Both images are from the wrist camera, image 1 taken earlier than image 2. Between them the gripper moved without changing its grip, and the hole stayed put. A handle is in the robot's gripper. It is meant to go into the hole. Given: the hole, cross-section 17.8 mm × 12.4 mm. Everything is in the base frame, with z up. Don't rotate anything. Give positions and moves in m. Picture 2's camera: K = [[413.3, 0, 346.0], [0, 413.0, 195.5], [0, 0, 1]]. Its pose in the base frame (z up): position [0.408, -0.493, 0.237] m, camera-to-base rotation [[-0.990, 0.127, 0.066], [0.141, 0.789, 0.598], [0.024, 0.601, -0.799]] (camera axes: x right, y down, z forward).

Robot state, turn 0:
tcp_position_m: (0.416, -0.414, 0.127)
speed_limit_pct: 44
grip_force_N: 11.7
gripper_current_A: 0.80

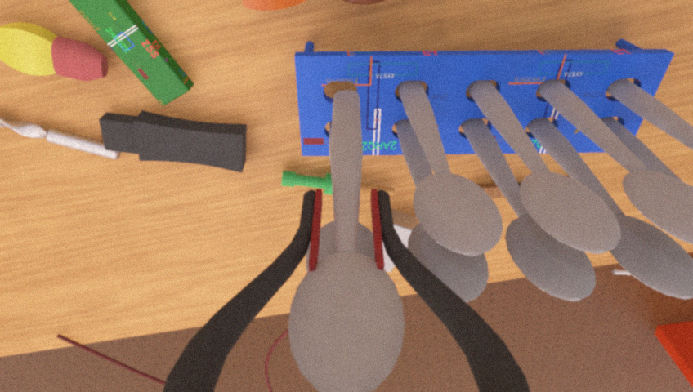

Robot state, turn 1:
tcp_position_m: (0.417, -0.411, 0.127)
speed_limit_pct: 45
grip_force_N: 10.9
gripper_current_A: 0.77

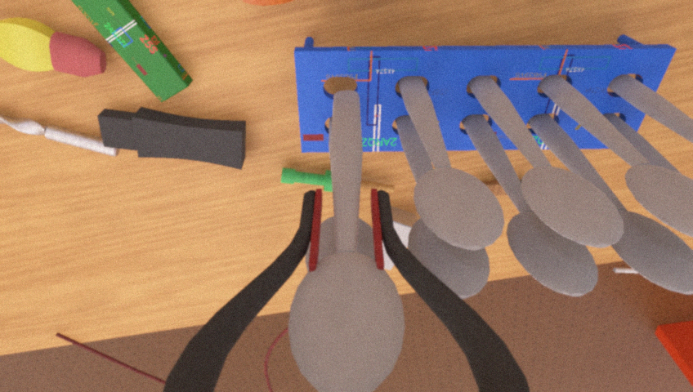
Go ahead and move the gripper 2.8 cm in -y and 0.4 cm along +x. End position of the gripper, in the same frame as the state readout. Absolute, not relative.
(0.421, -0.439, 0.127)
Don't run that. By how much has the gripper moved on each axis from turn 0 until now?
(0.001, 0.003, 0.000)
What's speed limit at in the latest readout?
45%
